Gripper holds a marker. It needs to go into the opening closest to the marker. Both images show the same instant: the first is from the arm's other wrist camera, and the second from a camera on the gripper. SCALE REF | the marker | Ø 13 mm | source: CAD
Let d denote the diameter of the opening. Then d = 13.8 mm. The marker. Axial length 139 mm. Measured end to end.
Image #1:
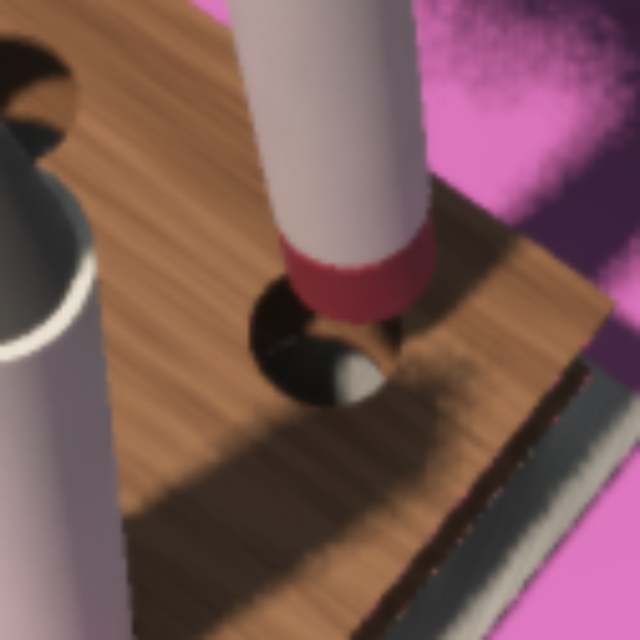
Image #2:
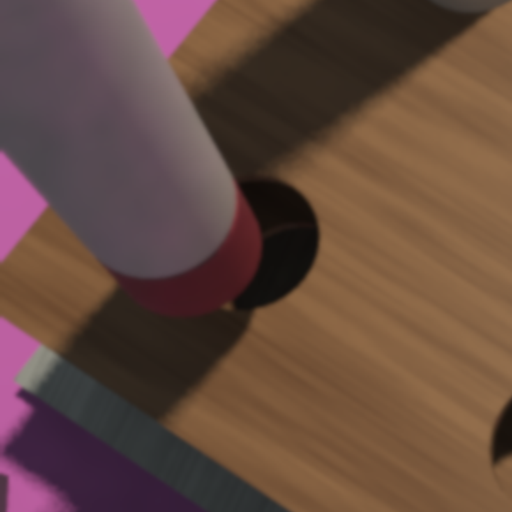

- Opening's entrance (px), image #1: (325, 333)
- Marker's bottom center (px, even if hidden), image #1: (360, 258)
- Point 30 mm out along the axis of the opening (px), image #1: (340, 191)
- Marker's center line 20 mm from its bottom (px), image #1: (345, 161)
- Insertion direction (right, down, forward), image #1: [0.00, 0.35, 0.94]
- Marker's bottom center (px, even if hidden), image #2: (189, 251)
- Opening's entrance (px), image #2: (248, 241)
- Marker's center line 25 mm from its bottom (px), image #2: (125, 161)
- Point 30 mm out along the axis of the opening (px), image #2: (143, 142)
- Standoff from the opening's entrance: 9.3 mm
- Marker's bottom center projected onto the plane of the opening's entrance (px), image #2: (219, 277)
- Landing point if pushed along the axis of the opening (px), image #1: (355, 299)

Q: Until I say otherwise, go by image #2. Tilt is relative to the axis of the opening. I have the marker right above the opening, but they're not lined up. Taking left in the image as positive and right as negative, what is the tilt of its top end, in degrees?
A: -6°

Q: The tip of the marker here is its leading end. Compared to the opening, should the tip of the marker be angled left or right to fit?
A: Right.

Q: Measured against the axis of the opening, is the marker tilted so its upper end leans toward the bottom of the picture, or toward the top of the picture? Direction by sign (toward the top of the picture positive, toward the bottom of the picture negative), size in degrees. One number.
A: 1

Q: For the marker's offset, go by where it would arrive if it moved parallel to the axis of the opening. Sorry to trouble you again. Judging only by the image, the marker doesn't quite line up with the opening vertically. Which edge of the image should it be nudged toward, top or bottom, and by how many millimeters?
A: Top, 3.6 mm

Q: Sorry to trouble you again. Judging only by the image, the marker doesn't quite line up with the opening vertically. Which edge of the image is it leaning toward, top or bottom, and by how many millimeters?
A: Bottom, 3.6 mm
